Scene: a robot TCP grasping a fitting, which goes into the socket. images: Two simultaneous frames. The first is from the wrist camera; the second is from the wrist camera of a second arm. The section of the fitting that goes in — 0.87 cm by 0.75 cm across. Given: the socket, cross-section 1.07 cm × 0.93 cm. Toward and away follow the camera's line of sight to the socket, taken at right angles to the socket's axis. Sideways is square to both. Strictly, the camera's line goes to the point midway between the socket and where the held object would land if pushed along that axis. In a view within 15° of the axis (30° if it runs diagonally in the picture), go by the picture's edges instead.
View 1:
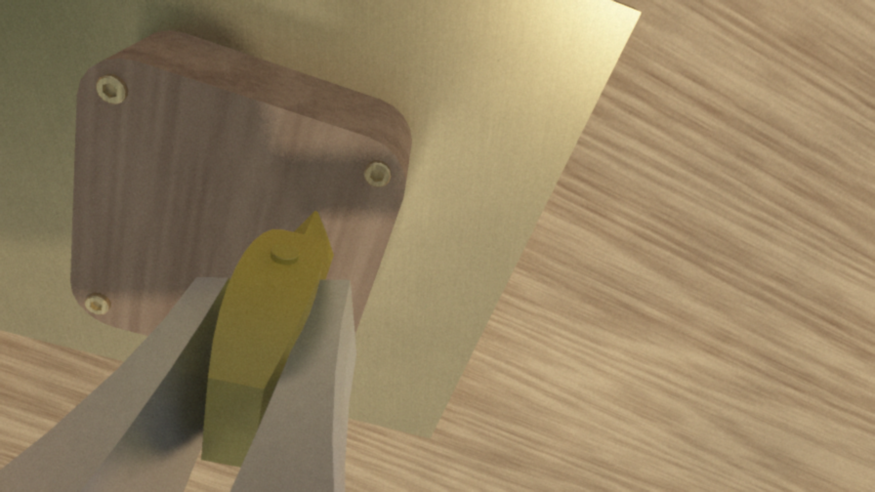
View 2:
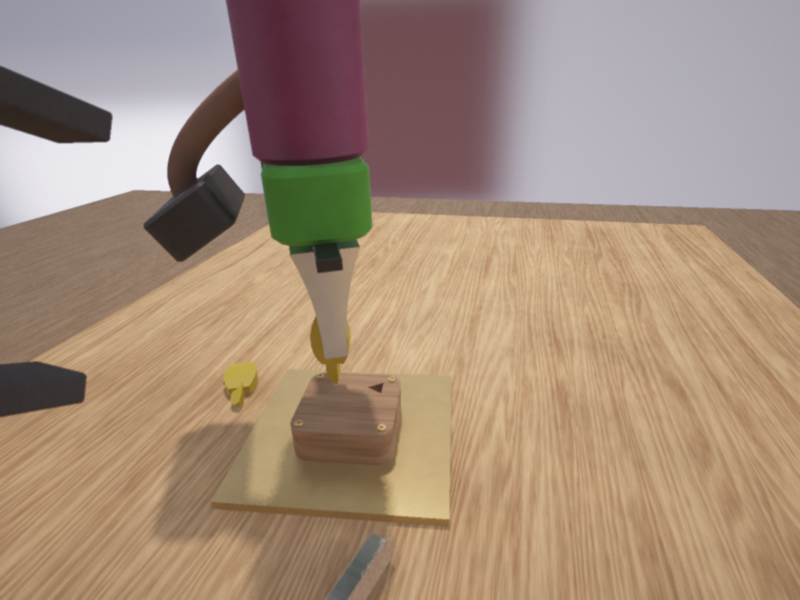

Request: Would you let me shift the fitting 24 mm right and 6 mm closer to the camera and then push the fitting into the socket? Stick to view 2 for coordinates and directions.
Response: No. Twist the fitting 4 degrees clockwise, as seen from its back end. Then make that move, and push it straight in.

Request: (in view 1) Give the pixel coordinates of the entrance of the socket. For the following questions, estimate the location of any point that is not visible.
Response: (286, 321)

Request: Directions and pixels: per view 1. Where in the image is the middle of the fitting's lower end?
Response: (315, 223)

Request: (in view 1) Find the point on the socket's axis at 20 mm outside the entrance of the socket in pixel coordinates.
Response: (259, 396)

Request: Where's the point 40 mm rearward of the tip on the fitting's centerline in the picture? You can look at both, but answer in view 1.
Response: (246, 388)

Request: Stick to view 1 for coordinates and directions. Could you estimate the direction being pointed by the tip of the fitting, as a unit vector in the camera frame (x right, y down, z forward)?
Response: [0.03, -0.51, 0.86]

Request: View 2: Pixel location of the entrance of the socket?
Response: (377, 387)

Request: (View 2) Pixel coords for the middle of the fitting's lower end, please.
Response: (336, 382)

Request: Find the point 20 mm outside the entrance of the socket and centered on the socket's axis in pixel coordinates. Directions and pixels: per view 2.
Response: (375, 358)

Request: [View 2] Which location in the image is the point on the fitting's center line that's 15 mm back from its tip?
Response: (333, 361)

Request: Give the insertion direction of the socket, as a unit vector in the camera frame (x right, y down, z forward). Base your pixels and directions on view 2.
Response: [0.03, 0.90, 0.43]

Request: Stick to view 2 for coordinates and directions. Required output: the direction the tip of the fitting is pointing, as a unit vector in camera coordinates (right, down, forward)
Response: [0.04, 0.90, 0.44]

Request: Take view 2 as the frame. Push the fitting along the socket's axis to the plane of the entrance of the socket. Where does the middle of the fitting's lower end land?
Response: (336, 385)

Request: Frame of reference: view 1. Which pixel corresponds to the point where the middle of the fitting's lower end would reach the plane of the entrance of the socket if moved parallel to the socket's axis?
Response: (318, 217)
